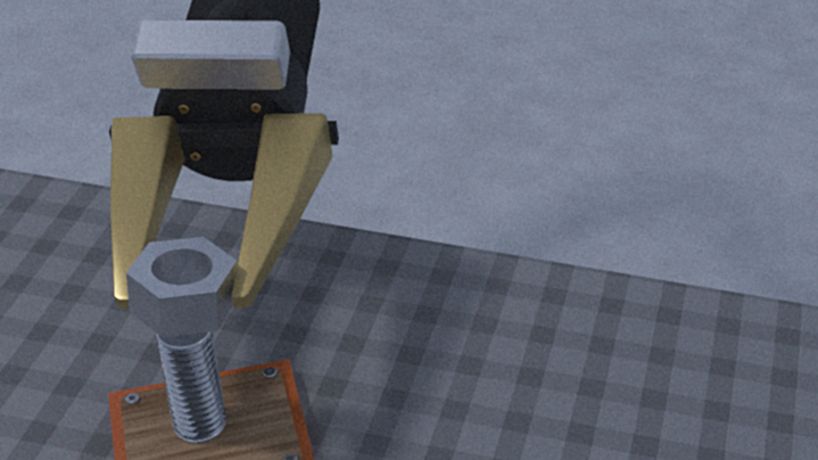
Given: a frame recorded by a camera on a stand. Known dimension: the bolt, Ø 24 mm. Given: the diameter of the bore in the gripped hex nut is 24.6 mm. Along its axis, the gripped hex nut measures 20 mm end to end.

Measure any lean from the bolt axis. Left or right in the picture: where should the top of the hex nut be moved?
Left
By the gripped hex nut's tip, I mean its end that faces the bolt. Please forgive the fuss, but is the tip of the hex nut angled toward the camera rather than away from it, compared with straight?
Yes
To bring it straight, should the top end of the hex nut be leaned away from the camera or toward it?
Lean it 3.0 degrees toward the camera.
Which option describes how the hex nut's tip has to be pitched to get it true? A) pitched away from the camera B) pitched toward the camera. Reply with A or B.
A
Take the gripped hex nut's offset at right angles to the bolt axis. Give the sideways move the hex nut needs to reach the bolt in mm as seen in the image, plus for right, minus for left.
-2 mm
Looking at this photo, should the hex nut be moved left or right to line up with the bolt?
It should be moved left.
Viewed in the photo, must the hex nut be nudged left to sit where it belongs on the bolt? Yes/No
Yes
